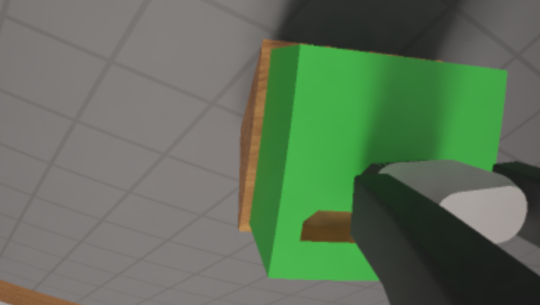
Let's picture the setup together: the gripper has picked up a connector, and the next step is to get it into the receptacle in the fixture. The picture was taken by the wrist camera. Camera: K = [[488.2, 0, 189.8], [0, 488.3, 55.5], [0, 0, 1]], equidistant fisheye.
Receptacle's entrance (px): [344, 227]
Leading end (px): [397, 176]
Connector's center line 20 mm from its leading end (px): [433, 194]
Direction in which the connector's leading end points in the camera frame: [0.01, 0.04, 1.00]
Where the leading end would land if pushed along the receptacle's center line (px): [397, 176]
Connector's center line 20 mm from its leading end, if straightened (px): [433, 196]

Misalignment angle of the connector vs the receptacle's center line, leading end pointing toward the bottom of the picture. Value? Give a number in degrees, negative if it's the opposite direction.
1

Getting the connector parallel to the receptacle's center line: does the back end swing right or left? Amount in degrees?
0°

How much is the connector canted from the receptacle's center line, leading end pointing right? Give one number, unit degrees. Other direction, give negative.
0

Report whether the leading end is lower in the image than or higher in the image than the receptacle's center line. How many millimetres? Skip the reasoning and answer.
12.4 mm higher

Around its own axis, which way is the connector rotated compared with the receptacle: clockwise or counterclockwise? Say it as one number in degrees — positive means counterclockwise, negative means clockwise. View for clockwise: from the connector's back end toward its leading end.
6

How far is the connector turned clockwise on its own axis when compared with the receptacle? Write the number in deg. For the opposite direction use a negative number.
-6
